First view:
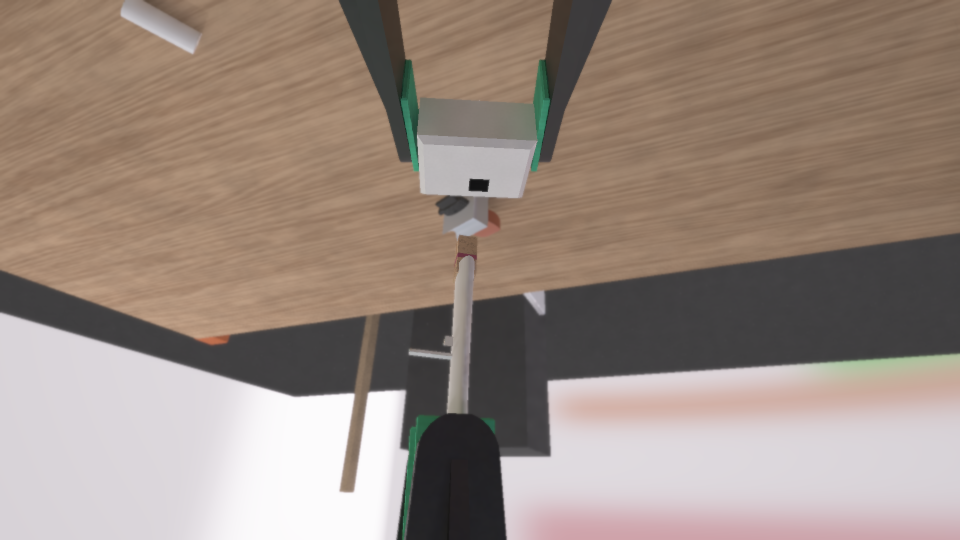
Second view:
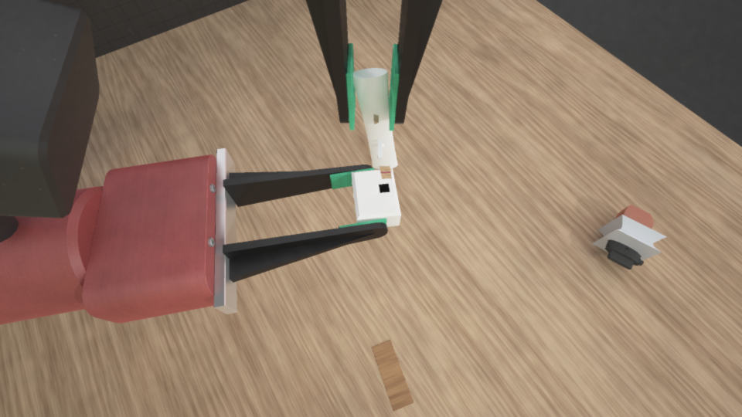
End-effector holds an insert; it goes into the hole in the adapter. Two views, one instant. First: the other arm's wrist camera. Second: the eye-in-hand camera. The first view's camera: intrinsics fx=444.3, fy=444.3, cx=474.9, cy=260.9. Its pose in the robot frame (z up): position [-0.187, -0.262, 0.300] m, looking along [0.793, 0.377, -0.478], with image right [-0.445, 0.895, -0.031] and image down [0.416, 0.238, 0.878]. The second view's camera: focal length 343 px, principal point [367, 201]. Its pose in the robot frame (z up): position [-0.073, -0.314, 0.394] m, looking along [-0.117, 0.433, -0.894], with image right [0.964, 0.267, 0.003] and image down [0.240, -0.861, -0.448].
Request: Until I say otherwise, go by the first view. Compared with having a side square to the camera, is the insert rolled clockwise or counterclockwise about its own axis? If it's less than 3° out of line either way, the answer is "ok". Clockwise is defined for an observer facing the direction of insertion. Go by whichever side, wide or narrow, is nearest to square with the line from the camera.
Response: Clockwise

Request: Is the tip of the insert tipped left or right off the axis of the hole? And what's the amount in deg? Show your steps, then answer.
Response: Tip at [466, 241]
30 mm back along its center line: [461, 336]
If it were straight, that would be at [465, 343]
The difference has a component of 3.9 px left
At about 4.03 px/mm, that's 3.9 / 4.03 = 1.0 mm
Its rear end leans asin(1.0 / 30) = 2° that way, so its tip points right
Answer: Right, 2°

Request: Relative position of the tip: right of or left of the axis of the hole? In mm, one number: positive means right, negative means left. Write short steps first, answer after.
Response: Tip at [466, 241], hole at [478, 185]
Gap along the axis ≈ 20.2 mm
Pushed straight in, it lands at [467, 184]
Its miss has a component of 11.8 px left
Scale that way ≈ 3.27 px/mm
Offset = 11.8 / 3.27 = 3.6 mm
Answer: -3.6

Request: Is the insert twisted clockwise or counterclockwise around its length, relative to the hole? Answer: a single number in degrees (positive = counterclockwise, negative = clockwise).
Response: -8

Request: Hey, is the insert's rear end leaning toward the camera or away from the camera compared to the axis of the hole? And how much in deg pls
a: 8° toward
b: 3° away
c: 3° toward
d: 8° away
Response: a
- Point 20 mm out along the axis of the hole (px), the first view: [479, 241]
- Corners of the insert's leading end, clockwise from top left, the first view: [459, 234], [477, 237], [473, 248], [455, 245]
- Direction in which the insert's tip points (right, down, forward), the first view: [0.03, -0.80, 0.60]
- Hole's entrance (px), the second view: [384, 188]
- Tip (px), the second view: [386, 174]
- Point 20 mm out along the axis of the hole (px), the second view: [385, 169]
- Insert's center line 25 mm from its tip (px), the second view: [382, 148]
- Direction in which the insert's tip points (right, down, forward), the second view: [0.14, 0.42, 0.90]
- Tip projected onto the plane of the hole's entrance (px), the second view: [385, 193]

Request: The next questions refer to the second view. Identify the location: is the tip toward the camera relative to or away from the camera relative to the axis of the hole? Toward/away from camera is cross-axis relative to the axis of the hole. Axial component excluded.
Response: Toward

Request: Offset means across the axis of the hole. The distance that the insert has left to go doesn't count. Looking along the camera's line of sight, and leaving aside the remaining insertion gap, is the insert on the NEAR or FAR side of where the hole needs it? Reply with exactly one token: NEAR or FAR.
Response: NEAR

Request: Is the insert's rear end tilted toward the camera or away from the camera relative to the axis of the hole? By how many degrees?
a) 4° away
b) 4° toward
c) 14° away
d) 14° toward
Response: b

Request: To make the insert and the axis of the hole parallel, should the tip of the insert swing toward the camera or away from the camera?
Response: Toward
